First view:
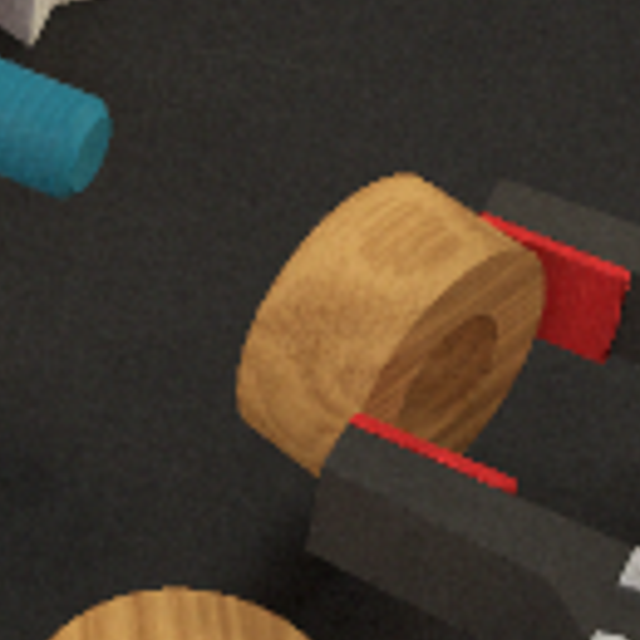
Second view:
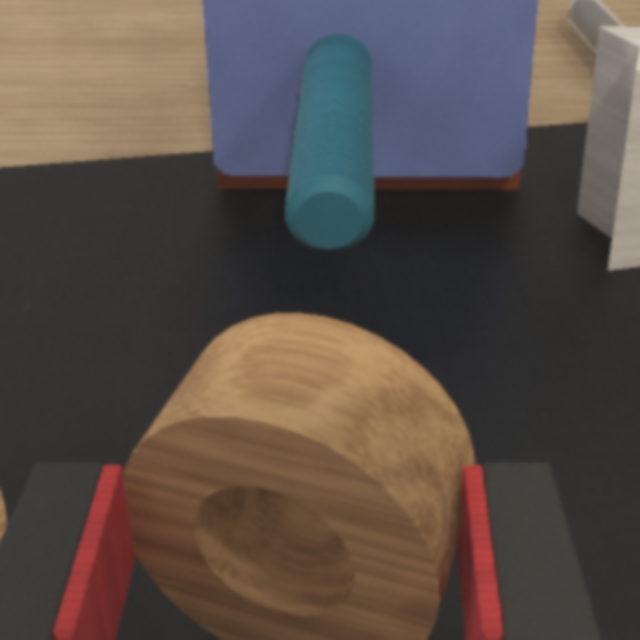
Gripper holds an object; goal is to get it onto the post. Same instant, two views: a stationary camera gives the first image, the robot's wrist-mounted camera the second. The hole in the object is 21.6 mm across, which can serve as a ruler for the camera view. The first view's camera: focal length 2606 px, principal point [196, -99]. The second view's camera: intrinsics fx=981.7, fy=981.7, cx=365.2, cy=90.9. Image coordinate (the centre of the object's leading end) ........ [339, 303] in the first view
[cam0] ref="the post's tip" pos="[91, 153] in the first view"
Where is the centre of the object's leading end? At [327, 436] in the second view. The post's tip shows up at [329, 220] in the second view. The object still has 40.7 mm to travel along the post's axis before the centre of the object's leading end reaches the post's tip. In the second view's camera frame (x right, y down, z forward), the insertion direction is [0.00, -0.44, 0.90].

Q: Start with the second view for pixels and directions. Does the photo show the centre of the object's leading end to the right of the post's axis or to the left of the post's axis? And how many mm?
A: right, 1.5 mm
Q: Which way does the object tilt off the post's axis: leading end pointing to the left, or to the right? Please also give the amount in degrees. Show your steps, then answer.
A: Leading end at [327, 436]
20 mm back along its center line: [273, 550]
If it were straight, that would be at [321, 558]
The difference has a component of 48.8 px to the left
At about 8.03 px/mm, that's 48.8 / 8.03 = 6.1 mm
Its tail end leans asin(6.1 / 20) = 18° that way, so its leading end points to the right
Final answer: right, 18 degrees
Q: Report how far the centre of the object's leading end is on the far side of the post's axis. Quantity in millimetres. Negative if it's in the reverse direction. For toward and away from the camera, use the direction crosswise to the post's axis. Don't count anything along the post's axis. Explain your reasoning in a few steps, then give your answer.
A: The second view: leading end at [327, 436], post at [329, 220]
The first view: leading end at [339, 303], post at [91, 153]
Let g be the gap along the axis, d the offset away from the second view's camera, and s the offset to the right in the second view
s ≈ 1.5 mm
In the second view it looks 30.5 mm out along the axis: 0.56 g + 0.83 d - 0.01 s = 30.5
In the first view it looks 40.9 mm out along the axis: 0.95 g + 0.21 d + 0.24 s = 40.9
Solving: g = 40.6 mm, d = 9.4 mm
Final answer: 9.4
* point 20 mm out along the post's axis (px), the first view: [214, 204]
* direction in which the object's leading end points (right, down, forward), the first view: [-0.71, -0.45, 0.54]
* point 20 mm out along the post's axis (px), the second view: [324, 291]
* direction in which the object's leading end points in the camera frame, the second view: [0.30, -0.41, 0.86]
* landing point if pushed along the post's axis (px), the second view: [335, 265]
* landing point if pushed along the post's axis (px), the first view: [89, 199]
